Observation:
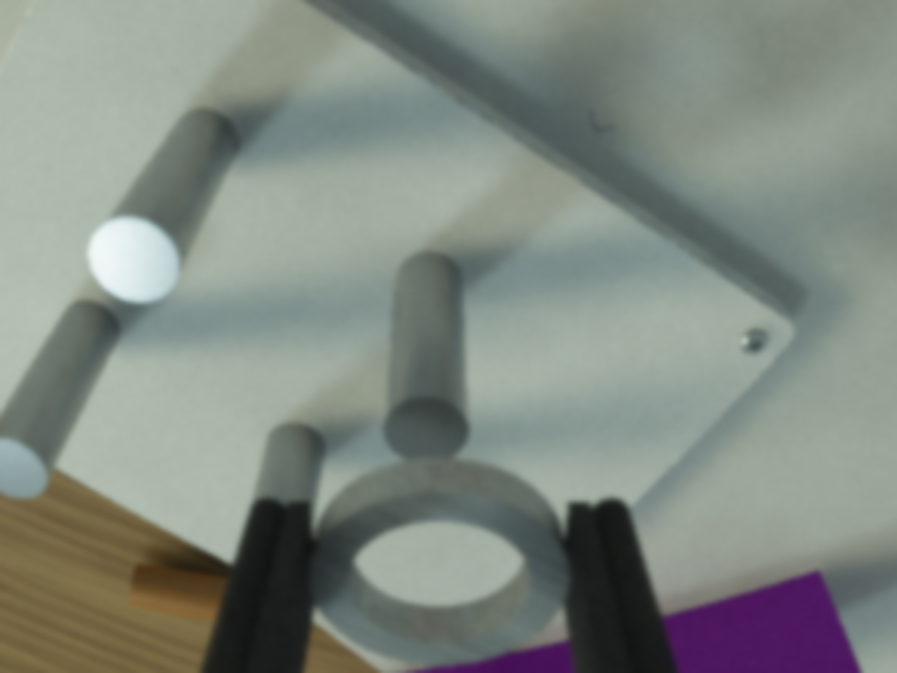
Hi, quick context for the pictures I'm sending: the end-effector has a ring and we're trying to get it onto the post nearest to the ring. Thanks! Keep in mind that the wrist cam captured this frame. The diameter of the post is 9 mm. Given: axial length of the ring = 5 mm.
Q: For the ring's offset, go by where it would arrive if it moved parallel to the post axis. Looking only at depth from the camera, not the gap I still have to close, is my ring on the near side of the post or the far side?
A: It's on the far side.

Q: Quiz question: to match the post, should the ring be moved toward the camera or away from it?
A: Toward it

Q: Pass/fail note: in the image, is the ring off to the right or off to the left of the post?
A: Off to the right

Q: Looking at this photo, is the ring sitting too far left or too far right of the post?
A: It's sitting too far right.

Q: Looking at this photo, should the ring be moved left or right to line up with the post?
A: It should be moved left.
